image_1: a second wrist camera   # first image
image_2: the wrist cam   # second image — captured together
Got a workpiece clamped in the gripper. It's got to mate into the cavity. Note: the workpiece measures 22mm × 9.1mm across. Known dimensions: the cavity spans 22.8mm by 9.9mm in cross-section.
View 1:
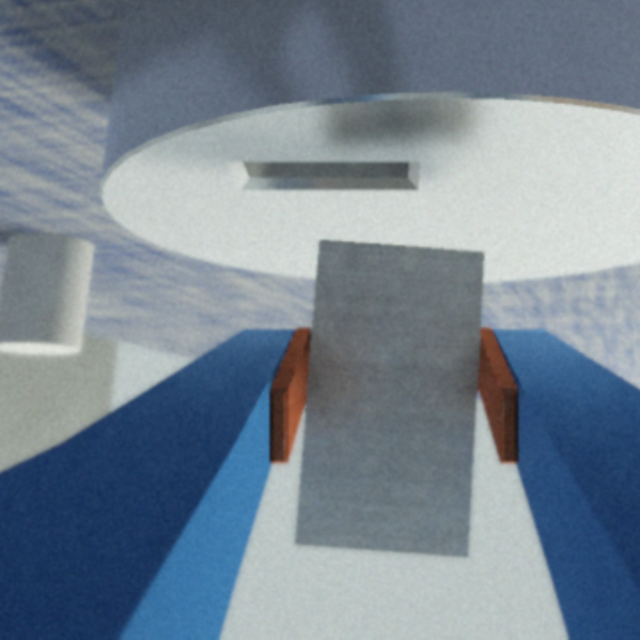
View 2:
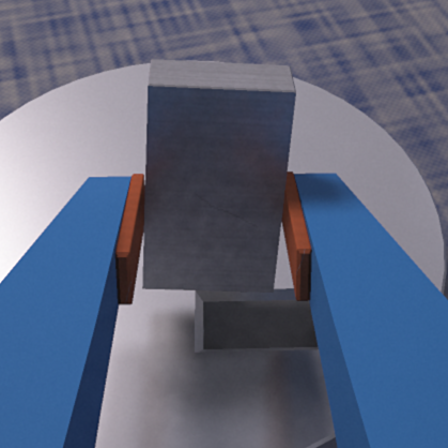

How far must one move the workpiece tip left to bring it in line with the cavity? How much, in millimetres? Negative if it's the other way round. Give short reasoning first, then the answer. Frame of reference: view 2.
Leading end at (207, 274), cavity at (267, 318)
Gap along the axis ≈ 8.7 mm
Pushed straight in, it lands at (208, 304)
Its miss has a component of 59.0 px left
Scale that way ≈ 5.6 px/mm
Offset = 59.0 / 5.6 = 10.5 mm
Answer: -10.5
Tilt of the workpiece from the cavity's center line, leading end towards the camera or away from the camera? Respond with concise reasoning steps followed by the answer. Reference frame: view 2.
If it were straight, the workpiece would be seen about 38° from end-on
It's seen about 51° from end-on
Its back end leans 51 - 38 = 13° away from the camera, so its leading end points towards the camera
Answer: Towards
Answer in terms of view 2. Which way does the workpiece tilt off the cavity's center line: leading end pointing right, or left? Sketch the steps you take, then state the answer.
Leading end at (207, 274)
30 mm back along its center line: (218, 121)
If it were straight, that would be at (205, 149)
The difference has a component of 11.4 px right
At about 6.51 px/mm, that's 11.4 / 6.51 = 1.8 mm
Its back end leans asin(1.8 / 30) = 3° that way, so its leading end points left
Answer: Left
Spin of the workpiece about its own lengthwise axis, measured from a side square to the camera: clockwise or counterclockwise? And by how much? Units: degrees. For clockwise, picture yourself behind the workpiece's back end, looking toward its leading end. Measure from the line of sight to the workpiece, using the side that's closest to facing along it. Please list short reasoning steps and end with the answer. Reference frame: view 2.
Across its leading end, its midline runs from (143, 272) to (271, 276)
Square to the camera, that would run from (144, 270) to (271, 278)
So it's rolled about 3° counterclockwise
Answer: Counterclockwise, 3 degrees
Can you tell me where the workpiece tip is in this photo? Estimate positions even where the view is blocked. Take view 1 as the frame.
(401, 245)
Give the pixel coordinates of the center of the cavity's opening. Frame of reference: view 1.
(326, 176)
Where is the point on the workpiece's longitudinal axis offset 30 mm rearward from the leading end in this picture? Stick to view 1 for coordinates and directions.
(386, 474)
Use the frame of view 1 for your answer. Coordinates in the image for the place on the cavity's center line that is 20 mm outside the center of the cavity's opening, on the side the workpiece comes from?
(321, 324)
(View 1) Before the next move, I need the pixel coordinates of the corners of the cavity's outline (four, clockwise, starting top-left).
(237, 165), (409, 165), (408, 187), (248, 187)
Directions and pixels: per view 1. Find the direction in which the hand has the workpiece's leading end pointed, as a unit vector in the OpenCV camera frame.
[0.07, -0.99, 0.15]
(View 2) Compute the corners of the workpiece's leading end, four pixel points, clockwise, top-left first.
(145, 255), (269, 259), (273, 293), (142, 289)
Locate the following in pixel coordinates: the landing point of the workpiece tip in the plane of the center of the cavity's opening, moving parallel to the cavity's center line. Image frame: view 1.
(401, 183)
